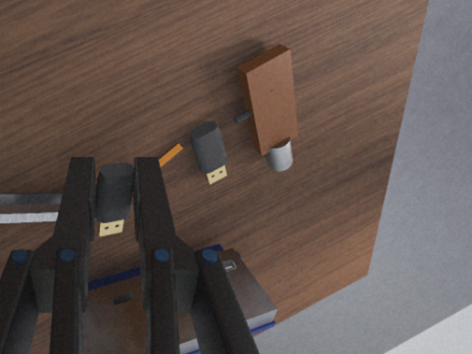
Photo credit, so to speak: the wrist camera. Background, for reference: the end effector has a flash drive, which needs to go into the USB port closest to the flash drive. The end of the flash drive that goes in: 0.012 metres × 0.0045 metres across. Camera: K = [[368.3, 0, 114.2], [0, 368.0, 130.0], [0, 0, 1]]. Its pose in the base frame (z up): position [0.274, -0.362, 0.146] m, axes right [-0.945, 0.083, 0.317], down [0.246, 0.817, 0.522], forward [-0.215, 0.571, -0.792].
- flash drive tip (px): (109, 231)
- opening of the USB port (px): (122, 298)
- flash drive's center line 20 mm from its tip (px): (113, 202)
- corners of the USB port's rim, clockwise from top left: (111, 298), (131, 292), (134, 299), (114, 305)
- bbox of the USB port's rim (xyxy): [111, 292, 134, 305]
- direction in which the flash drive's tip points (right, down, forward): [-0.09, 0.82, 0.57]
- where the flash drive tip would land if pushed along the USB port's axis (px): (110, 302)
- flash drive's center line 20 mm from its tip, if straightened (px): (109, 201)

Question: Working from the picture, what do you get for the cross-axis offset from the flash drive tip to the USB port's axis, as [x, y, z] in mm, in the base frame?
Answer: [-7.8, 0.7, 0.2]

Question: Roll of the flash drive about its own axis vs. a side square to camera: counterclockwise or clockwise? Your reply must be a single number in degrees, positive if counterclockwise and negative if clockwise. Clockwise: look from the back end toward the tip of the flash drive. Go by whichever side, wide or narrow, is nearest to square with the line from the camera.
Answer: 23

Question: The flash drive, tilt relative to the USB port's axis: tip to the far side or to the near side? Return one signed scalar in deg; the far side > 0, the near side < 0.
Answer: 1

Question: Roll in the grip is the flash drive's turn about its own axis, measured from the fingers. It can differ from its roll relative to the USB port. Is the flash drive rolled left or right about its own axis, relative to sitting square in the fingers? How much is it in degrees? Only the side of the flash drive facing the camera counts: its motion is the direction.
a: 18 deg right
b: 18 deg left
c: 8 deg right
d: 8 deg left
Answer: a

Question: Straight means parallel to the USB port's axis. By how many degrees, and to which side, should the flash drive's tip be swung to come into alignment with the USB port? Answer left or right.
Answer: 5 degrees, right

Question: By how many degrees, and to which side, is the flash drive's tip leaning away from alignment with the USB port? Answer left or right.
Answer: 5 degrees, left

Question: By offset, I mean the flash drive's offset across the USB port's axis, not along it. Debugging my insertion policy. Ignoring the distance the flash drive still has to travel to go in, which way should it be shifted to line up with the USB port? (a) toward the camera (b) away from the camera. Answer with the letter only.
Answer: b

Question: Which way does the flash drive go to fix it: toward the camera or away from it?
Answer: Away from the camera, 2.4 mm.

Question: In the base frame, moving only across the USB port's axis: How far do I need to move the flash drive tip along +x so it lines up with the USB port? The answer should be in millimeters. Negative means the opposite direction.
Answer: -7.8

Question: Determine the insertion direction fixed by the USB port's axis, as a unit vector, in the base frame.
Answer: [0.09, 1.00, 0.00]

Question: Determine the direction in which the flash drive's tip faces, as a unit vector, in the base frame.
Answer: [0.17, 0.98, -0.05]

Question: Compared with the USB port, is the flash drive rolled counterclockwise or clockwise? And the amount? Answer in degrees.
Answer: 0 deg
